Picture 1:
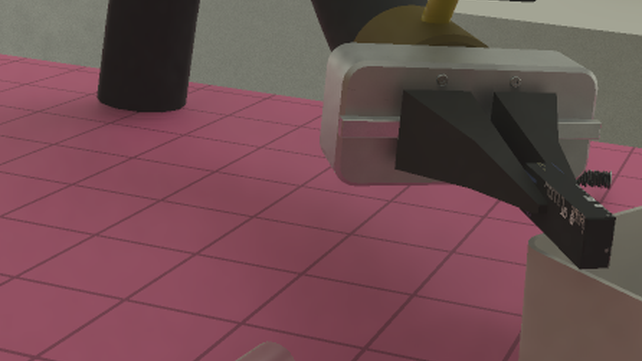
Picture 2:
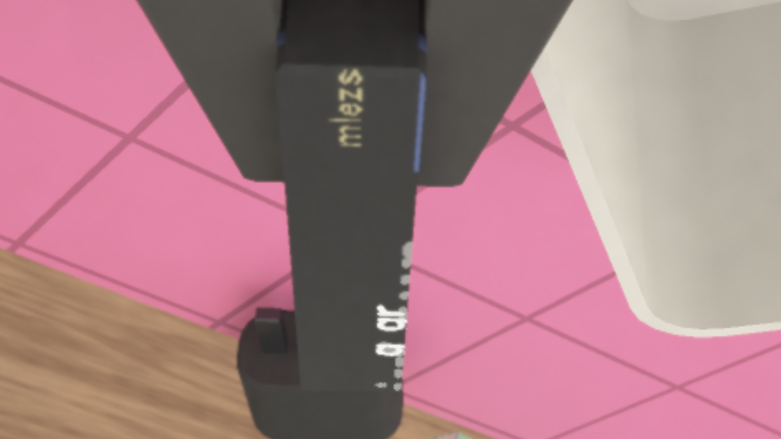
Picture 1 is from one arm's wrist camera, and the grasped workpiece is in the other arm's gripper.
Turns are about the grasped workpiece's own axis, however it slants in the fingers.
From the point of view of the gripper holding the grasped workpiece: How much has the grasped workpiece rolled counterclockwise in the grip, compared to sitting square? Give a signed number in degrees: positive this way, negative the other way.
0
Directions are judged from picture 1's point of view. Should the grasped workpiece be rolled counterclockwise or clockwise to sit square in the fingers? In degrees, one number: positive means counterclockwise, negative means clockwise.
0
